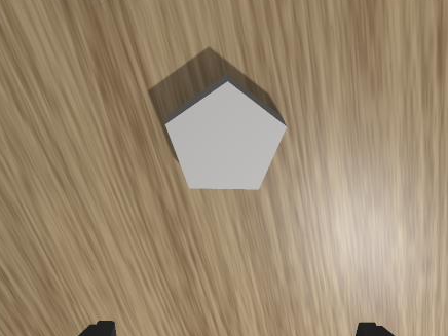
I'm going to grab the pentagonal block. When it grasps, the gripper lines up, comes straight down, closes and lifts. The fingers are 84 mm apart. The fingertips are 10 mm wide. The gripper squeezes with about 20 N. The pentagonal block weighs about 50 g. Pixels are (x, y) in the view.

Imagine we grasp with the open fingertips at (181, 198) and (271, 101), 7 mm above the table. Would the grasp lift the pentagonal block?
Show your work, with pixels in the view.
Way in: clear.
The fingers overlap it by 11 mm from their tips.
Width at the pads: 65 mm
Once gripped, the pads press on it about 10° from head-on.
Weight: about 50 g
Center of mass: (225, 138), 6 mm horizontally from the middle of where it's gripped
The pads can hold that.
Answer: Yes
